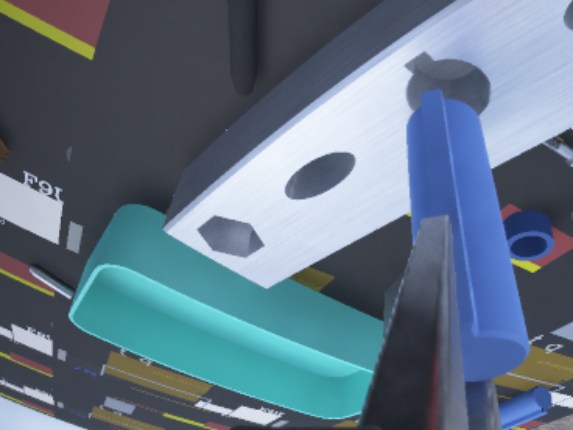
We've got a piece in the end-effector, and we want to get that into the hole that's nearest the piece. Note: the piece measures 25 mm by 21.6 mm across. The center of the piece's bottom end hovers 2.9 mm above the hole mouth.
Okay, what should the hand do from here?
Tilt the piece's back end 4 deg left and 3 deg to the far side, pivoting on its tip. Turn it 23 deg counterclockwise, as seen from its back end. Move the piece 1.8 mm right and 10.0 mm to the near side. Then push it straight in.
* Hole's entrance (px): [448, 93]
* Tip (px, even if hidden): [443, 127]
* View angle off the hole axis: 38 deg
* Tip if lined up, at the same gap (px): [448, 100]
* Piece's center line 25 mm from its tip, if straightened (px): [445, 193]
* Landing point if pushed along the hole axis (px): [443, 121]
